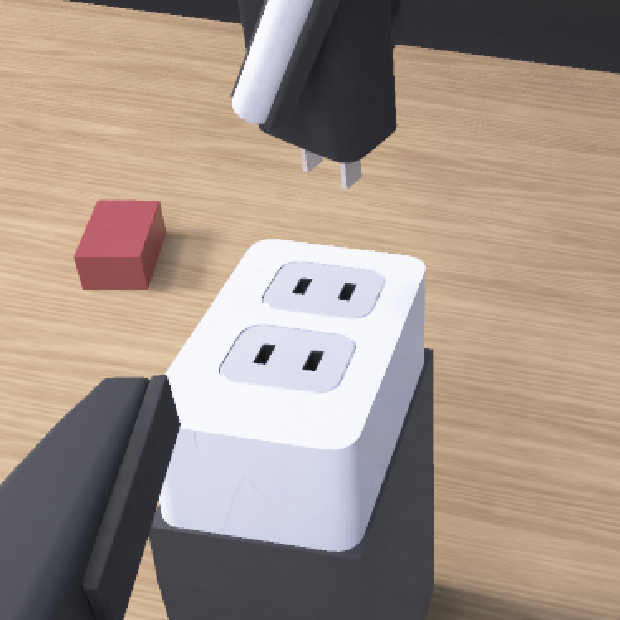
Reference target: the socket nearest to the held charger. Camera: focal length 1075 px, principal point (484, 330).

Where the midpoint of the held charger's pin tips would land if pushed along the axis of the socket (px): (337, 284)
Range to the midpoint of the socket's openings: 29.9 cm
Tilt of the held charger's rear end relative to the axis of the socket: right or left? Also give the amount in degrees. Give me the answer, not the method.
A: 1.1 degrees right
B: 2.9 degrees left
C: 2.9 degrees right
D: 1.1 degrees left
B
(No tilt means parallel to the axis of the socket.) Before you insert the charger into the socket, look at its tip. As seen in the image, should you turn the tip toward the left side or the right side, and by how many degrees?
The left side, 2.9 degrees
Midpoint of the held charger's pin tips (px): (332, 175)
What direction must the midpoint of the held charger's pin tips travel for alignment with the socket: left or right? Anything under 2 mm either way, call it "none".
Left
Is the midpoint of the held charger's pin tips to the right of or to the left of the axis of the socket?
Right
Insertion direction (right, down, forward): [-0.04, 0.81, 0.58]
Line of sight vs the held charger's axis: 53.2 degrees
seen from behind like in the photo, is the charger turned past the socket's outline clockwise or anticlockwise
clockwise
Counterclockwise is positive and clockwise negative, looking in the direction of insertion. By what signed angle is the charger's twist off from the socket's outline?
-22.4°
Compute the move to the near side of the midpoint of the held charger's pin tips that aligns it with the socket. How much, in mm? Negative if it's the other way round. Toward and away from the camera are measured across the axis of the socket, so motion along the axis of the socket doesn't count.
2
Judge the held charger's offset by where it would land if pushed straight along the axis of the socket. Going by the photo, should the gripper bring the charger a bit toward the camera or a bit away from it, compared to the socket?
A bit toward the camera, 2 mm.
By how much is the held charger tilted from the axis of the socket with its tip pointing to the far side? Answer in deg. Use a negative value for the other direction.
9.2
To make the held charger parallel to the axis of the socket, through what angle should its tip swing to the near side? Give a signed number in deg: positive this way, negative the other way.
9.2
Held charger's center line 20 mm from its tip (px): (325, 109)
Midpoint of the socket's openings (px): (324, 288)
